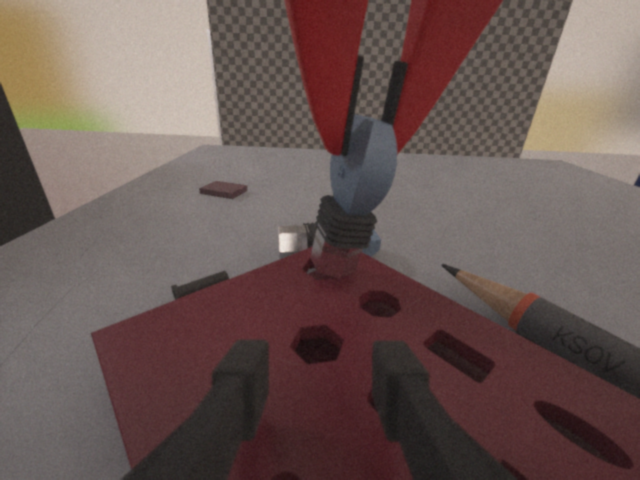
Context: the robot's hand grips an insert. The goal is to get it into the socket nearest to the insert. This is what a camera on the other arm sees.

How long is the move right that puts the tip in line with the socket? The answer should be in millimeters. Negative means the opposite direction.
-4
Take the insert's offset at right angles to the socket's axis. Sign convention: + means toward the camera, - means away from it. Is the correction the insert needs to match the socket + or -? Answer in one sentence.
The correction is -.
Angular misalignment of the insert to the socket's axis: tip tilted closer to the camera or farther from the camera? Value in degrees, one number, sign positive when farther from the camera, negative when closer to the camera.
-1
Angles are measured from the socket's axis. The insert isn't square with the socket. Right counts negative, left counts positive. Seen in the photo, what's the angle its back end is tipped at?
-10°
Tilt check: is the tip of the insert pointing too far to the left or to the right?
left
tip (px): (332, 265)
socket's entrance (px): (324, 267)
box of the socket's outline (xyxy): [302, 256, 345, 279]
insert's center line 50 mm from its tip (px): (363, 154)
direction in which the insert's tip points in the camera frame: [-0.21, 0.87, 0.45]
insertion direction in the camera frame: [-0.04, 0.88, 0.47]
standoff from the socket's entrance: 4 mm
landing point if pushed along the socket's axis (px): (331, 272)
